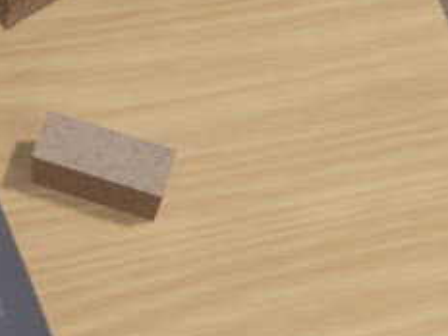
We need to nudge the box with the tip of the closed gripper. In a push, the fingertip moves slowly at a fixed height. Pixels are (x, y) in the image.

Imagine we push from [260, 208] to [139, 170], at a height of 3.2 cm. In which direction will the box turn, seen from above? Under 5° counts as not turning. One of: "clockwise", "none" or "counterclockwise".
none
